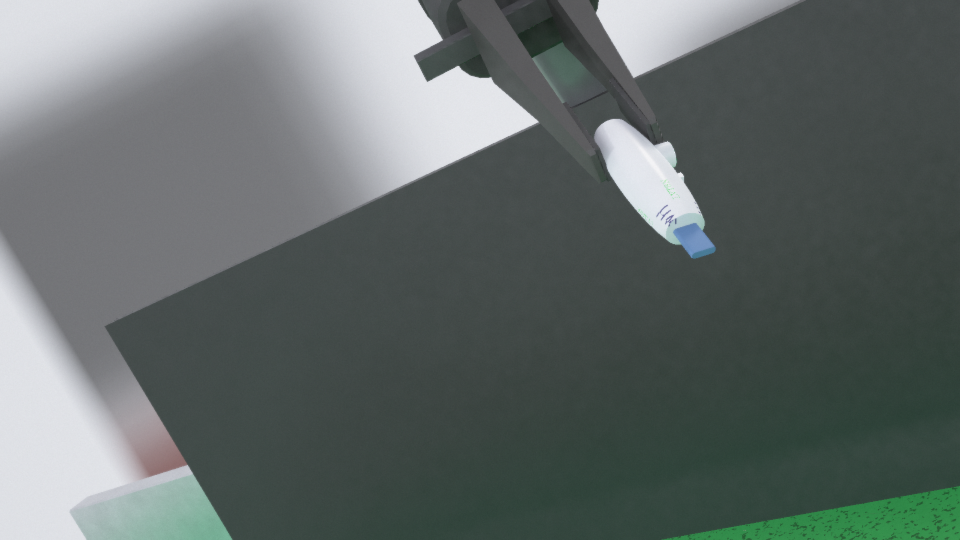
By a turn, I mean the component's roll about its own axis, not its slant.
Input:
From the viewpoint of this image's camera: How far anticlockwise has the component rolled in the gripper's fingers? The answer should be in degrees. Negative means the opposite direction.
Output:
-14
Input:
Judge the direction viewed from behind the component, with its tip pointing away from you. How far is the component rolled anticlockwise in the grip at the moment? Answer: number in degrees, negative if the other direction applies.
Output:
+14
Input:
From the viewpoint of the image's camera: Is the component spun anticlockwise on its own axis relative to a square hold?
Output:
No
